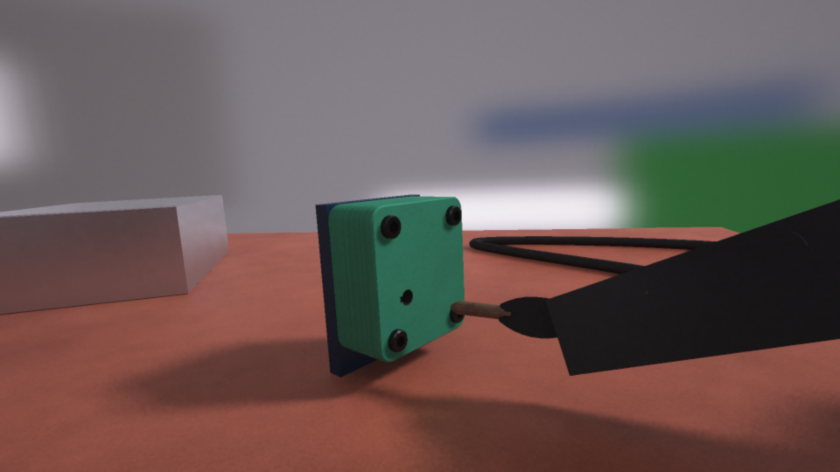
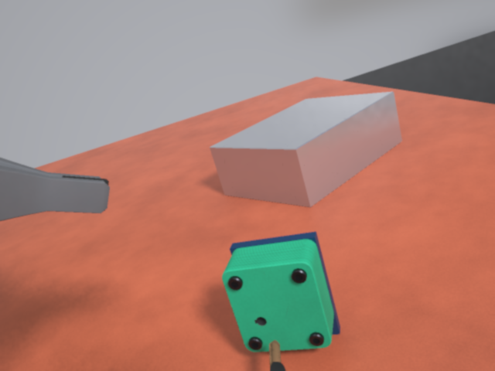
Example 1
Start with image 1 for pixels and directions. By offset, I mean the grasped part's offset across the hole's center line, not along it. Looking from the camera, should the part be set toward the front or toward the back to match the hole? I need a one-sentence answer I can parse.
It should be set toward the front.

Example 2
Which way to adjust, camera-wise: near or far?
Near.

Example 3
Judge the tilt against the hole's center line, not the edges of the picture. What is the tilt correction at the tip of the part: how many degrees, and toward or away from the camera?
11° away from the camera

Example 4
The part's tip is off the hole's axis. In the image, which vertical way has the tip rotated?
Down

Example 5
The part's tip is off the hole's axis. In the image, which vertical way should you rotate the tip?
Up

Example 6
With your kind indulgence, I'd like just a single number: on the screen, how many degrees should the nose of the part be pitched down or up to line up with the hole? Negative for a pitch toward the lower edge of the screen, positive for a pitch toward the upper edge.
+5°

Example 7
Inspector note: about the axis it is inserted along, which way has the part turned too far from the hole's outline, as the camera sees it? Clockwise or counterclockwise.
clockwise

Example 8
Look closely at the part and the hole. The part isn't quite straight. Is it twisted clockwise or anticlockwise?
clockwise

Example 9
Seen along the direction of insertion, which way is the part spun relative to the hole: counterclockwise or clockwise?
It's spun clockwise.
